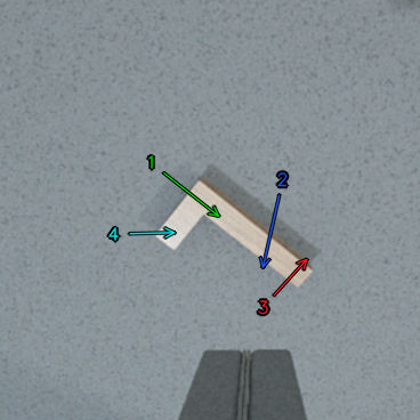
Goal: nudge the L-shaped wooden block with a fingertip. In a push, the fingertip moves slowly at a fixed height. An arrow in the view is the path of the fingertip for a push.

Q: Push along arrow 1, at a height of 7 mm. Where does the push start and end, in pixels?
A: From (163, 172) to (218, 215)

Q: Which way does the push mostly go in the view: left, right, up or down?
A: right

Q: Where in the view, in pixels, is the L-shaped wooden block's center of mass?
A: (233, 229)

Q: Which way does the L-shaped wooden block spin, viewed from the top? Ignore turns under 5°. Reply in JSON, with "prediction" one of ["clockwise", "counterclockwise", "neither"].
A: {"prediction": "neither"}
